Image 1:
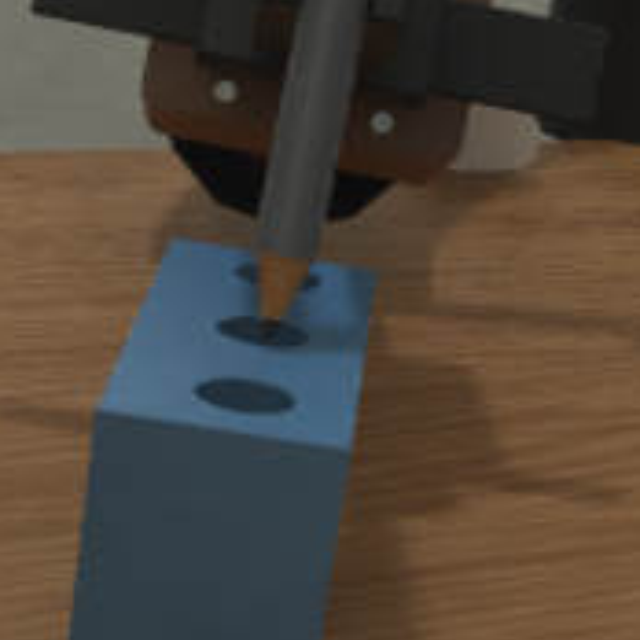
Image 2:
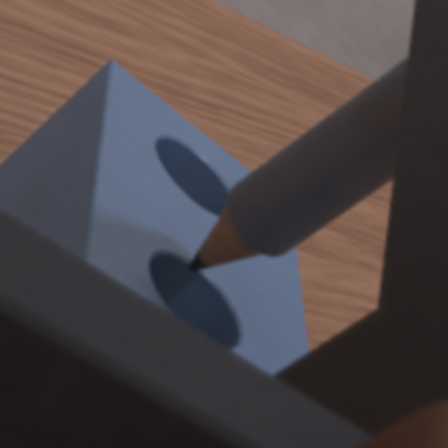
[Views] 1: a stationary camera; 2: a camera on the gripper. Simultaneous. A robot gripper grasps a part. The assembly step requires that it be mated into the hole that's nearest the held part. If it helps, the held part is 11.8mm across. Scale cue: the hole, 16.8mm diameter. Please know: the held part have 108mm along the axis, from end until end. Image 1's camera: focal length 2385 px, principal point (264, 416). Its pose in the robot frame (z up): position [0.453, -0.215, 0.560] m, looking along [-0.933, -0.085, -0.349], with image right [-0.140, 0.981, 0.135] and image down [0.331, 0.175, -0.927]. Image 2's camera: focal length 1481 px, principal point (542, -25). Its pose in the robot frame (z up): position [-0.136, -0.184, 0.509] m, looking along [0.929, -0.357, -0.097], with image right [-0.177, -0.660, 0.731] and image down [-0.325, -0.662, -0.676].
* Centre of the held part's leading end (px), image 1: (267, 340)
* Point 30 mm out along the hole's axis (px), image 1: (286, 170)

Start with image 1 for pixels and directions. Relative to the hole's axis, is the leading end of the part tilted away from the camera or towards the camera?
Towards
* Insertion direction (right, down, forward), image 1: [-0.13, 0.93, 0.35]

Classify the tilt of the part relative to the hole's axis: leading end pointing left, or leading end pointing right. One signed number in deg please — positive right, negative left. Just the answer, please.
-3

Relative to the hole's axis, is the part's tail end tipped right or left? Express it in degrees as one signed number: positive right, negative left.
+3

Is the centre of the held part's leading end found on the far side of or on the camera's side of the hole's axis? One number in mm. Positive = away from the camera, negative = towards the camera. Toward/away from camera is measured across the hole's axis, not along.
-6.2

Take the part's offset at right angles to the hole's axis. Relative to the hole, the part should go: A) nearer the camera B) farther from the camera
B
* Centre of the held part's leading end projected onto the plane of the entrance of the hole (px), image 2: (189, 269)
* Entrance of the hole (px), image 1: (263, 330)
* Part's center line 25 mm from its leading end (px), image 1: (294, 202)
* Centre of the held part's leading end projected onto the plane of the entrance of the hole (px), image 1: (267, 342)
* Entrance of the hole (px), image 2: (196, 299)
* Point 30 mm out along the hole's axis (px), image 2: (353, 154)
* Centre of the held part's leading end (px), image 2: (191, 267)
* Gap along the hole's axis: 0.4 mm
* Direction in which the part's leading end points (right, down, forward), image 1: [-0.19, 0.98, 0.01]

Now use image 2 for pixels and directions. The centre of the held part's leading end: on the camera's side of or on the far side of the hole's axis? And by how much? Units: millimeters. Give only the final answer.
5.1 mm to the far side

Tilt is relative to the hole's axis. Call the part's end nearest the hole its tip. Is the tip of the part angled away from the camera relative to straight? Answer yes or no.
yes

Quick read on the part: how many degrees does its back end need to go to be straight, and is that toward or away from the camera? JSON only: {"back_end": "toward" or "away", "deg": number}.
{"back_end": "away", "deg": 19}
